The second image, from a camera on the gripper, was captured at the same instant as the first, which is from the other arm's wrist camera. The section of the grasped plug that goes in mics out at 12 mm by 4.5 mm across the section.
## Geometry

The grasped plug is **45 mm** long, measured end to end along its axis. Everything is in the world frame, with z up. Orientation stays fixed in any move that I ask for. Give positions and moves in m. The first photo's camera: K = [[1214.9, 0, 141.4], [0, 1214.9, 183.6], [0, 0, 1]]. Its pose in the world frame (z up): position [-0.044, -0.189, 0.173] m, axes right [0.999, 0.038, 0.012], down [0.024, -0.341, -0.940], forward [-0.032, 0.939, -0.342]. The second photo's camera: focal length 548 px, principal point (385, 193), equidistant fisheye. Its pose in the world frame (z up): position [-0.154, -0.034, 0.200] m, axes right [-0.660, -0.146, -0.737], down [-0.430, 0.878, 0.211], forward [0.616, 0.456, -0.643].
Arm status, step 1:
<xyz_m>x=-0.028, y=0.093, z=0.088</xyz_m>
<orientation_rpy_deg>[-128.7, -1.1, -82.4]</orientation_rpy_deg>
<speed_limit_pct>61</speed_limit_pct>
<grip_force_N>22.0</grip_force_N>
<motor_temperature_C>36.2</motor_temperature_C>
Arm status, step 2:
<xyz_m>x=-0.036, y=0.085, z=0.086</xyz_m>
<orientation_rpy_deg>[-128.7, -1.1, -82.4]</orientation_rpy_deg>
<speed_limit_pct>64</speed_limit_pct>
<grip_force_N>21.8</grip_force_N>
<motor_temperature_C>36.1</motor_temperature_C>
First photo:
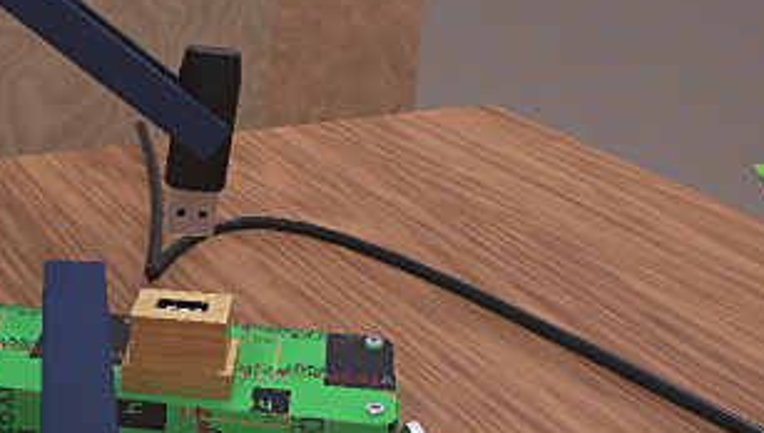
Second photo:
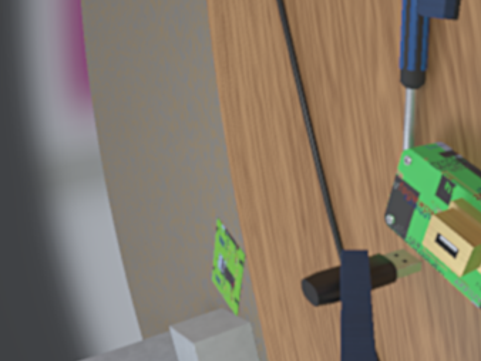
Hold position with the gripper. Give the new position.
x=-0.036, y=0.085, z=0.086
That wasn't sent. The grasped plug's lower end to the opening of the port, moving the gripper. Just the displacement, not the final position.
x=-0.001, y=0.000, z=-0.019
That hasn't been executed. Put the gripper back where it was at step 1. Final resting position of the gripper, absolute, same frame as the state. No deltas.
x=-0.028, y=0.093, z=0.088
